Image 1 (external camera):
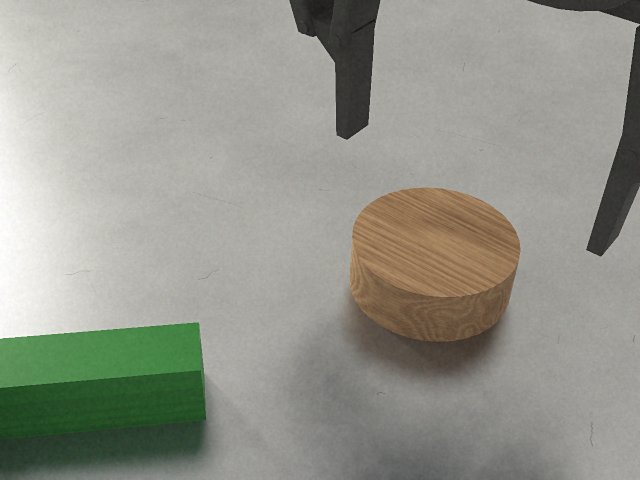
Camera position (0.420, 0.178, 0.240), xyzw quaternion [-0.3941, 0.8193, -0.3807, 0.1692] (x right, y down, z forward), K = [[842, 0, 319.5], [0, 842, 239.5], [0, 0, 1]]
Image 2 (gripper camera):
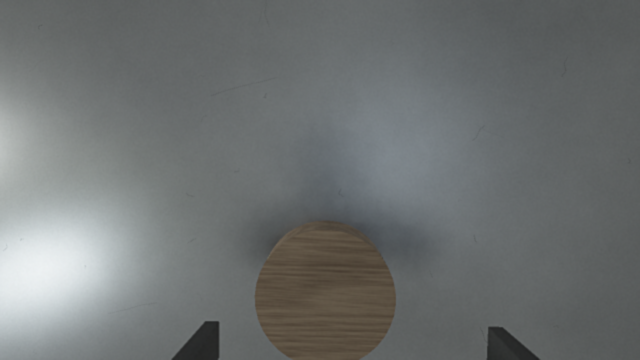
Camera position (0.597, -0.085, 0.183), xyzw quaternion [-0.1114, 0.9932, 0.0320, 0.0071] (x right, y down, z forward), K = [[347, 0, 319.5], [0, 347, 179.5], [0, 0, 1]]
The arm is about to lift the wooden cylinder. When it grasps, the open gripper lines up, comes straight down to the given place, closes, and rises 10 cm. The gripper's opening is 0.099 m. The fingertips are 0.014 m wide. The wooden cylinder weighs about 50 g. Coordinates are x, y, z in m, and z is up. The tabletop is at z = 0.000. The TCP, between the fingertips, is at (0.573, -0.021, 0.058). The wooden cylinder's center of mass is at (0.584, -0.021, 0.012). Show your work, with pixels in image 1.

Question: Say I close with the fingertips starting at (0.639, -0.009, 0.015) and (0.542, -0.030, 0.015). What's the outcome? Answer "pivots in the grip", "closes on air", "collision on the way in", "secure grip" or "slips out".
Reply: Open fingertips: (322, 198) and (527, 302)
Their height above the table: 0.015 m
Way in: clear.
The fingers overlap it by 0.009 m from their tips.
Width at the pads: 0.065 m
Once gripped, the pads press on it head-on.
Weight: about 50 g
Center of mass: (432, 260), 0.001 m horizontally from the middle of where it's gripped
The pads can hold that.
Answer: secure grip
